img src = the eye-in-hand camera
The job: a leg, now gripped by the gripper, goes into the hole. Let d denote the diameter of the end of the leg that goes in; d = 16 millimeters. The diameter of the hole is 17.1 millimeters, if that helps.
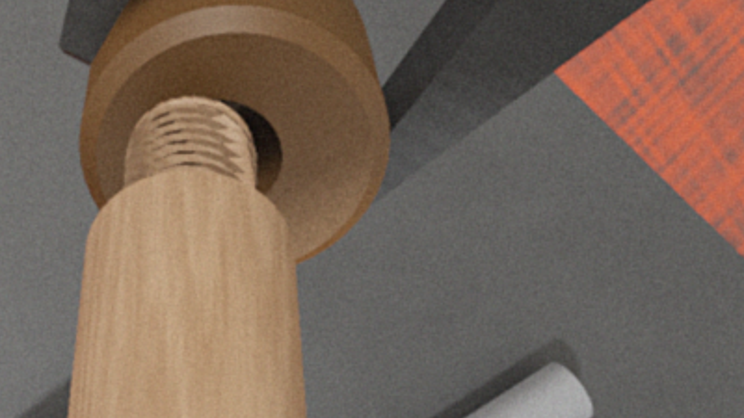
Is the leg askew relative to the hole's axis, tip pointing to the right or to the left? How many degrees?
0°
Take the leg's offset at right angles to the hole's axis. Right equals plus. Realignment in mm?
3.2 mm
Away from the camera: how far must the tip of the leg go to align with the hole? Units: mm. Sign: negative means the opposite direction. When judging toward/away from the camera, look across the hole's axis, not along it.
4.2
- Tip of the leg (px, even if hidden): (191, 150)
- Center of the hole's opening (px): (216, 158)
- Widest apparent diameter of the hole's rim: 132 px
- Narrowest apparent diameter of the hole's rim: 114 px
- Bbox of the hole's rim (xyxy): [150, 99, 282, 214]
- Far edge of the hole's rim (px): (216, 214)
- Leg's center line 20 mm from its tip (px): (189, 241)
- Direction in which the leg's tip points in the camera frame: [0.03, -0.59, 0.81]
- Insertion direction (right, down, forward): [0.03, -0.59, 0.81]
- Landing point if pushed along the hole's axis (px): (191, 129)
